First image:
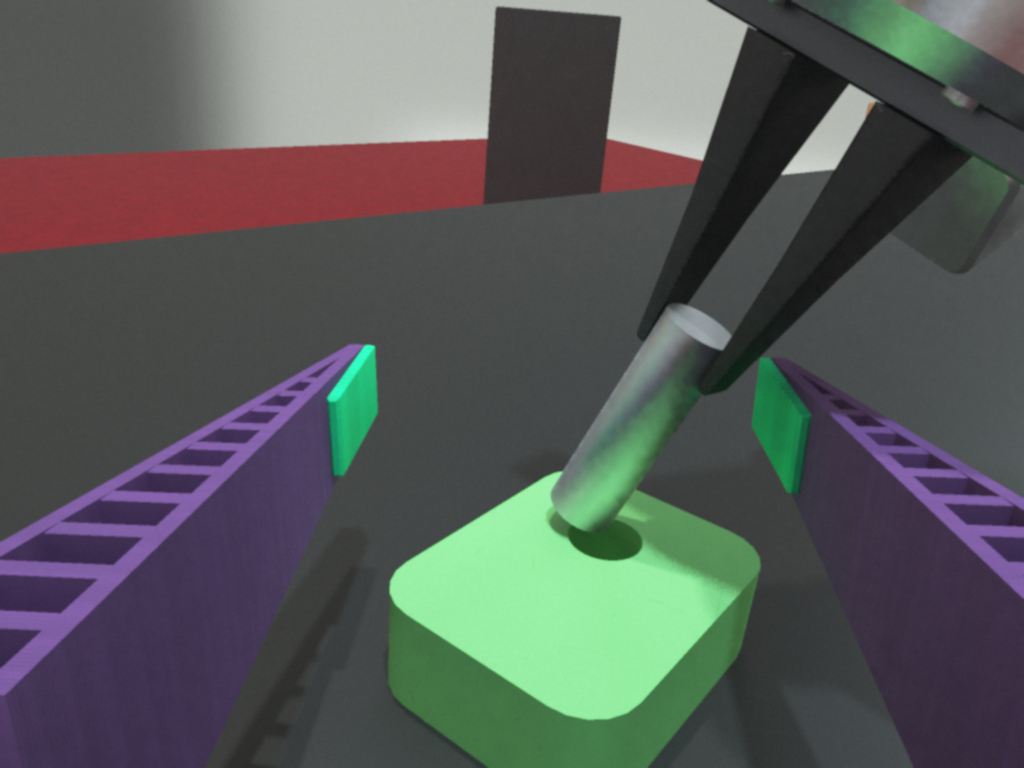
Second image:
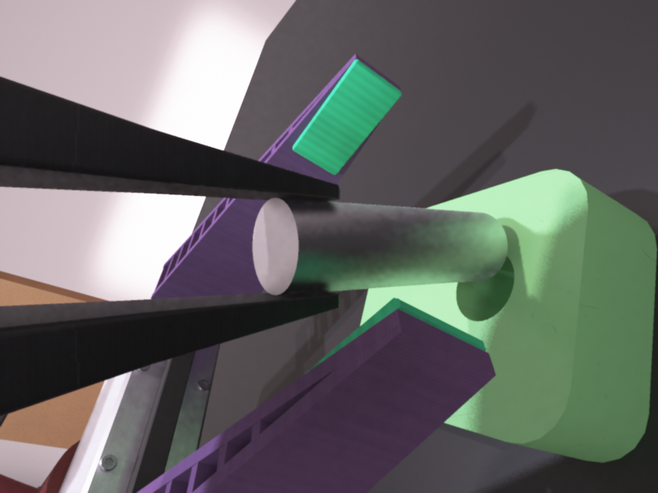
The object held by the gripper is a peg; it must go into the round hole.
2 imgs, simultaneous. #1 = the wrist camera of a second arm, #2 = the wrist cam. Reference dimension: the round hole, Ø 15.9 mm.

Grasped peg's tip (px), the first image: (580, 506)
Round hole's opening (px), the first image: (605, 538)
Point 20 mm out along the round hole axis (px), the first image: (617, 455)
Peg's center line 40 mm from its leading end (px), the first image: (677, 361)
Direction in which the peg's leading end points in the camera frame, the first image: [-0.42, 0.76, 0.49]
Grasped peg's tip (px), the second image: (476, 246)
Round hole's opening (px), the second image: (483, 285)
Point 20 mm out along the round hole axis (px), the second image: (409, 253)
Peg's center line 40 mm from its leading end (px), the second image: (320, 246)
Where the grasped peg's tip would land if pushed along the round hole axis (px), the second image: (490, 252)
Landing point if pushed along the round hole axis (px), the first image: (578, 523)
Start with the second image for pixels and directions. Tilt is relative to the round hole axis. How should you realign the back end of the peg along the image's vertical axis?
Tilt it up
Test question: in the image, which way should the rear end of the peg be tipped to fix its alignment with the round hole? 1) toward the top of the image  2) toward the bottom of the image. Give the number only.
1
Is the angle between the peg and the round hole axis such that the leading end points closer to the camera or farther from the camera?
Farther
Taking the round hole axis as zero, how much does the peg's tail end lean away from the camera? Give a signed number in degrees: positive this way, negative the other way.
-15
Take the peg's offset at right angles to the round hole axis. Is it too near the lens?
No
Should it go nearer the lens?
Yes
